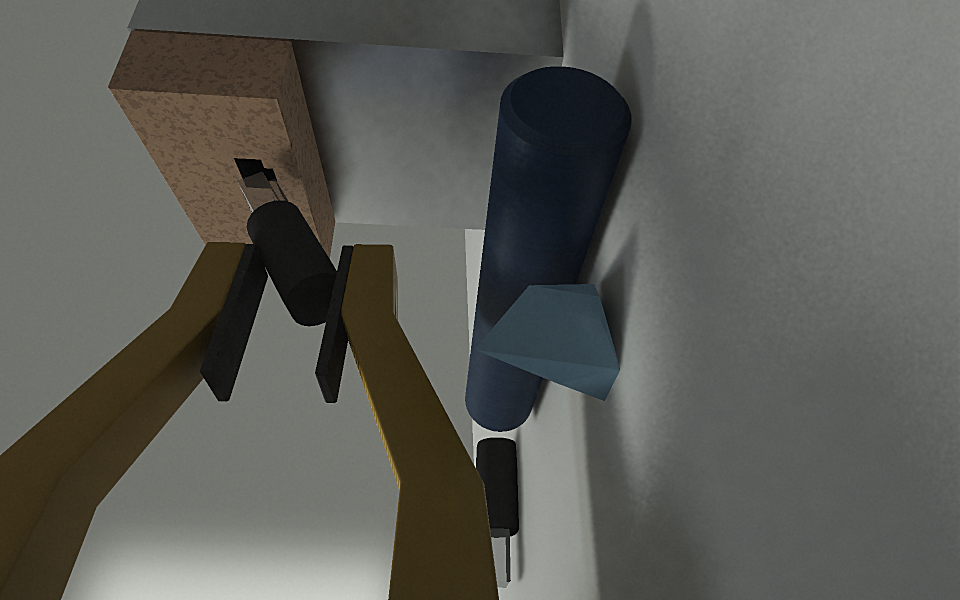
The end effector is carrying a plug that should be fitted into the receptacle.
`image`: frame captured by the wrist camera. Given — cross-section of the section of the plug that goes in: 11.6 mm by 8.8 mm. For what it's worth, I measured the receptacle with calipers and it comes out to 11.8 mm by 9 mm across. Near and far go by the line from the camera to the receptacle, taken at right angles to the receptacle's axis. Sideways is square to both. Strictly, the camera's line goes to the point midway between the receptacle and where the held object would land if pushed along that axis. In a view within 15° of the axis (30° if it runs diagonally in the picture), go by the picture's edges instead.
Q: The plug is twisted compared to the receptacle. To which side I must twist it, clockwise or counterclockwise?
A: Clockwise
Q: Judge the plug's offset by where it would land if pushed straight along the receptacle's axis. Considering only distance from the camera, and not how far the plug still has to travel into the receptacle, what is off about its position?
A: It is too far from the camera
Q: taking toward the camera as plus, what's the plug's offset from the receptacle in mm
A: -1.4 mm
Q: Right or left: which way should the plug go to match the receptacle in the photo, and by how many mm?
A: Left, 1.9 mm
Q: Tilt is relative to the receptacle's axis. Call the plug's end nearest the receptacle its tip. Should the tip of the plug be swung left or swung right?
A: It should be swung right.
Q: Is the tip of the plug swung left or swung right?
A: It's swung left.
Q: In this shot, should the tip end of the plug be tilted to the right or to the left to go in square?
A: It should be tilted to the right.
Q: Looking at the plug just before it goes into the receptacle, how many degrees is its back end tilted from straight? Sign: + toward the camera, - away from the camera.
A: +26°
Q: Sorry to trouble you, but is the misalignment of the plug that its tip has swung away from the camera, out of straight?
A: Yes
